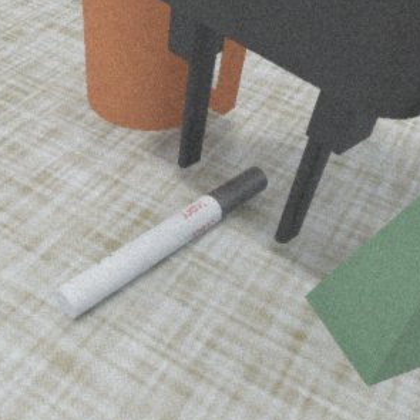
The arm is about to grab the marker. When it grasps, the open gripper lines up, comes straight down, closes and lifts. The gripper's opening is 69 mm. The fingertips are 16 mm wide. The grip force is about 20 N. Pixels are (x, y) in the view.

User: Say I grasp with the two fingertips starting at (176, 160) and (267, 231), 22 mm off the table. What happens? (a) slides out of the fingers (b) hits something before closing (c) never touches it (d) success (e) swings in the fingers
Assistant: c
